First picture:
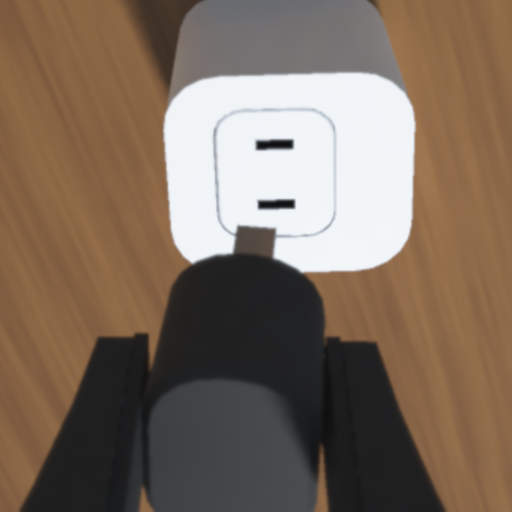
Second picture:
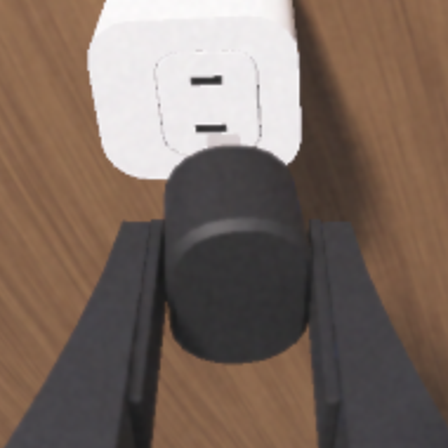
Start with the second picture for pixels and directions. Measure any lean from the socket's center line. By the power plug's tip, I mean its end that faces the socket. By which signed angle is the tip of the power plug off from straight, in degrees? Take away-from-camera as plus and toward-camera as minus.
+3°

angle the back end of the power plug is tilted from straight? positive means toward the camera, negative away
+3°

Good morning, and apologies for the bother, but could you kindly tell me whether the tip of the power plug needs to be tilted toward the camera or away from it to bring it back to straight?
Toward

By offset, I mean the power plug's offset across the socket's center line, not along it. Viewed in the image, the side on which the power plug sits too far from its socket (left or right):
Right

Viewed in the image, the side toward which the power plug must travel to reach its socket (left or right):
Left

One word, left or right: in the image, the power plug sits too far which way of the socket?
right

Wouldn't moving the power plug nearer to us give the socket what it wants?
No

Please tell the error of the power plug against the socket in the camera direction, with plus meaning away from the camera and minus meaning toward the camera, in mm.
-2 mm

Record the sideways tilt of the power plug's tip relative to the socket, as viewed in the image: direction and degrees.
Left, 5°

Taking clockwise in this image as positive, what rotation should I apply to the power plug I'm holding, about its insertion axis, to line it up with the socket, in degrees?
-3°

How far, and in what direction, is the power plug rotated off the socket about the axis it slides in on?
3 degrees clockwise
